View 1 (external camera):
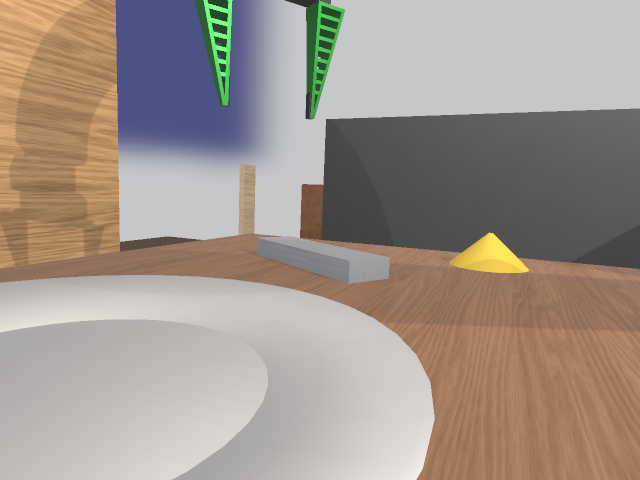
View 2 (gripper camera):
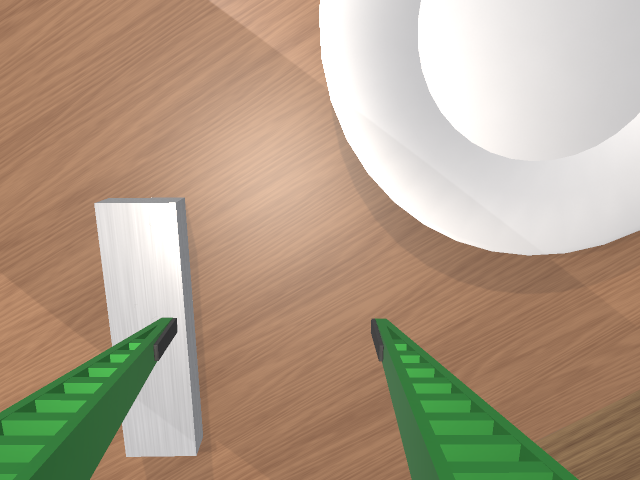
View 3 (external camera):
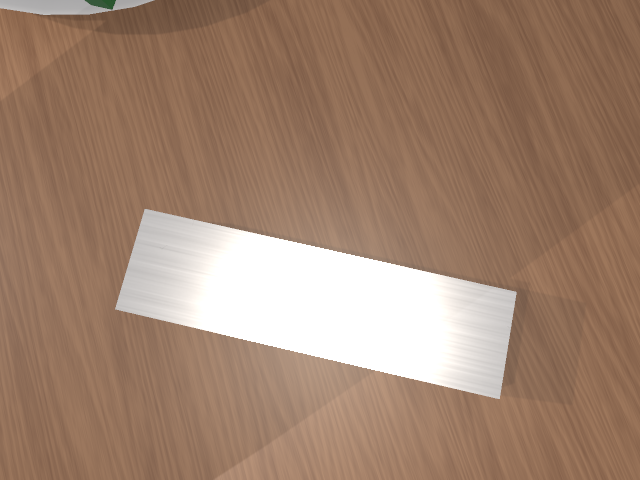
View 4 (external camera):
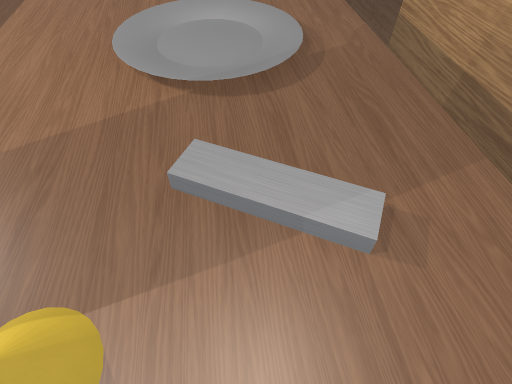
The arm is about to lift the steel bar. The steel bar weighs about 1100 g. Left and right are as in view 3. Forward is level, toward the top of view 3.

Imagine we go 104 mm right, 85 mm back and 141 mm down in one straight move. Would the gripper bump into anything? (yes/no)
yes
